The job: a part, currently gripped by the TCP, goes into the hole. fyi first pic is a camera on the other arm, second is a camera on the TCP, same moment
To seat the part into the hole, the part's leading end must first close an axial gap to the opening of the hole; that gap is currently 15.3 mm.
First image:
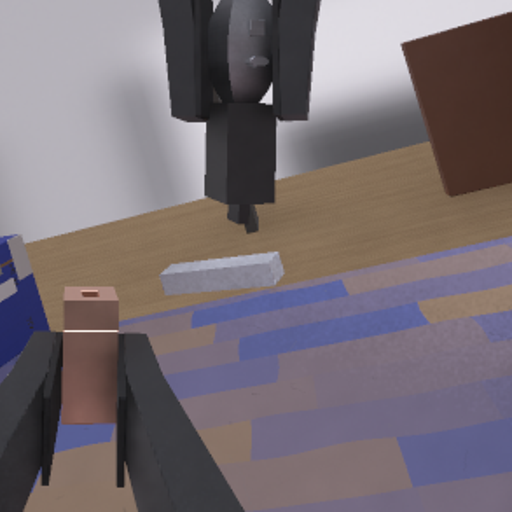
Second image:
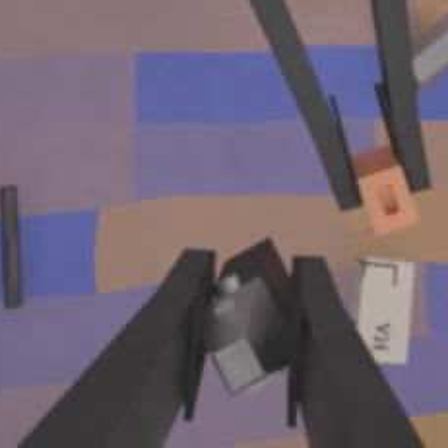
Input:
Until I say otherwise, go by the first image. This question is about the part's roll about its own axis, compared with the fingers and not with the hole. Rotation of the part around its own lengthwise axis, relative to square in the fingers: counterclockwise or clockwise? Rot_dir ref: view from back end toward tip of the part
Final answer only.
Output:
counterclockwise
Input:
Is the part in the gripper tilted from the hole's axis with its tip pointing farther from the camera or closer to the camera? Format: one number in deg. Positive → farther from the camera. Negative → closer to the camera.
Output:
5
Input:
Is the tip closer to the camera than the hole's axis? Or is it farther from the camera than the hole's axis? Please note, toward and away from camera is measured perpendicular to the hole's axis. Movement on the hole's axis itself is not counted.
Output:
farther
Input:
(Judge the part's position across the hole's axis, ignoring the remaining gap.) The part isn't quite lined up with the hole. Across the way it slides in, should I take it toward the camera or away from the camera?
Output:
toward
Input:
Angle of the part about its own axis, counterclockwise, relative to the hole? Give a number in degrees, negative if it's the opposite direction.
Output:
10
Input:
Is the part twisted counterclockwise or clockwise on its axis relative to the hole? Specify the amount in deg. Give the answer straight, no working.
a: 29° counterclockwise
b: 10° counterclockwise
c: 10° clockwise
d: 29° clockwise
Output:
b
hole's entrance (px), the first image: [90, 293]
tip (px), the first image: [238, 221]
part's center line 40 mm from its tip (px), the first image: [241, 40]
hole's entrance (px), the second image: [388, 200]
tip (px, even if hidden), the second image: [262, 267]
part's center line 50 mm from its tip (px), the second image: [239, 361]
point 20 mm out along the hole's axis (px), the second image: [400, 227]
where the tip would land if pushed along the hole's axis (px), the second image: [264, 243]
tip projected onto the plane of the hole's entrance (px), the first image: [238, 293]
